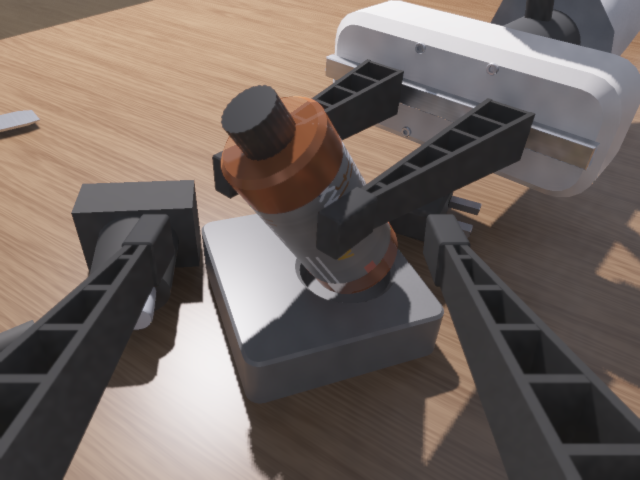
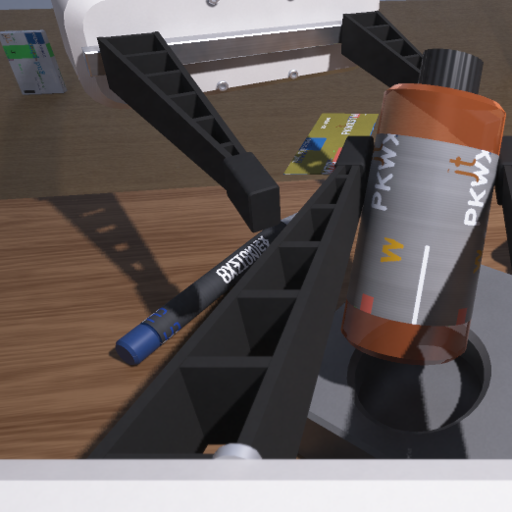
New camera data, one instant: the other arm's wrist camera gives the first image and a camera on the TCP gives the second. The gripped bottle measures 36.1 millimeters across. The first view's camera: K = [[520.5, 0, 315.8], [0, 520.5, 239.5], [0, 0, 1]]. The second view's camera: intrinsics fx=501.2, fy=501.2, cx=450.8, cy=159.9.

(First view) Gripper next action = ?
Tilt the gripped bottle's top 24.7 degrees right and 20.7 degrees away from the camera, pivoting on its lower end. Move the gripped bottle 0.0036 m left and 0.0028 m away from the camera. Then guide it straight in.
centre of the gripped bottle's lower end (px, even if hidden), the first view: (355, 255)
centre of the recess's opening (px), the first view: (345, 266)
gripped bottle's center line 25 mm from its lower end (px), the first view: (330, 221)
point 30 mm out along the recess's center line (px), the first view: (351, 207)
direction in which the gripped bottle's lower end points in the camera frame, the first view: [0.42, 0.51, 0.75]
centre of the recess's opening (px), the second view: (419, 366)
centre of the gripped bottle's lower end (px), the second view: (403, 342)
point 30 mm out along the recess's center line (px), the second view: (416, 287)
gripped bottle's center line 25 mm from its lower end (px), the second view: (418, 256)
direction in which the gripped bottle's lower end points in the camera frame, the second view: [-0.17, 0.98, -0.05]
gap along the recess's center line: 0.0091 m
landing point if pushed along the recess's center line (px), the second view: (404, 365)
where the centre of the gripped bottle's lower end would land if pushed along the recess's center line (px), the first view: (353, 272)
